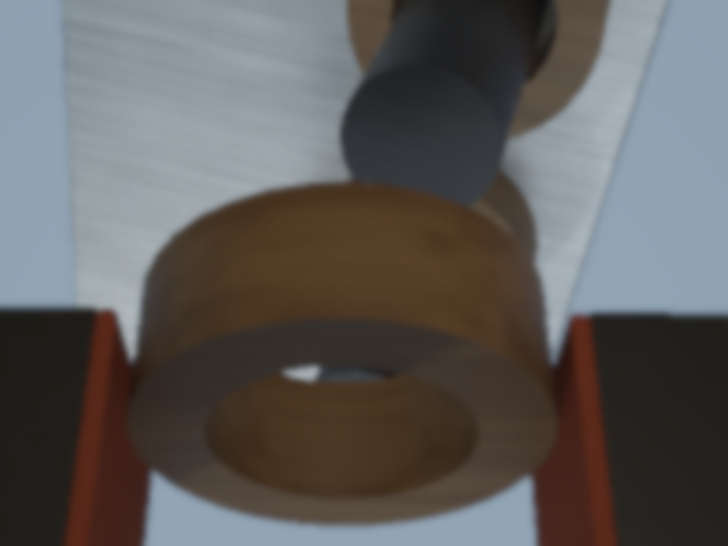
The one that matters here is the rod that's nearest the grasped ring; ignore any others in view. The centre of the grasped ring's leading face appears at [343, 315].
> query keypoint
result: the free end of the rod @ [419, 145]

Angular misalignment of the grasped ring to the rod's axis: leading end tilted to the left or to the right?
Left
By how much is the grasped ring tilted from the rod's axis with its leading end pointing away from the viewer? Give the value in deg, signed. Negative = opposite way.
-15
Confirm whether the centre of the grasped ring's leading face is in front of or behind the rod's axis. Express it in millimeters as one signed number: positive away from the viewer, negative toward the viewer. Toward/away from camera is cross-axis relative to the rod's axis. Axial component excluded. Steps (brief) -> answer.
Leading end at [343, 315], rod at [419, 145]
Gap along the axis ≈ 30.5 mm
Pushed straight on, it lands at [417, 143]
Its miss has a component of 0.5 px toward the viewer
Scale that way ≈ 9.19 px/mm
Offset = 0.5 / 9.19 = 0.1 mm
Final answer: -0.1
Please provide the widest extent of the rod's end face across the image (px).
165
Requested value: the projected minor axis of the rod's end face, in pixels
150
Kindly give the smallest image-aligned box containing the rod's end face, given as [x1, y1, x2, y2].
[339, 64, 501, 218]
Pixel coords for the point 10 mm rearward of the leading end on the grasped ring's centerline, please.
[342, 424]
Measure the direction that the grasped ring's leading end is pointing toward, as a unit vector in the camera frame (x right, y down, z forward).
[0.01, -0.88, 0.48]
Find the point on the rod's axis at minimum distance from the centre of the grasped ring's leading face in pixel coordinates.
[345, 316]
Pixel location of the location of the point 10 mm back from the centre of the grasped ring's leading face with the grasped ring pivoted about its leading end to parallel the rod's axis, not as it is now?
[310, 391]
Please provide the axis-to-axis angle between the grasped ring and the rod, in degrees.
24
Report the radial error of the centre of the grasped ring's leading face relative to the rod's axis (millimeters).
0.2
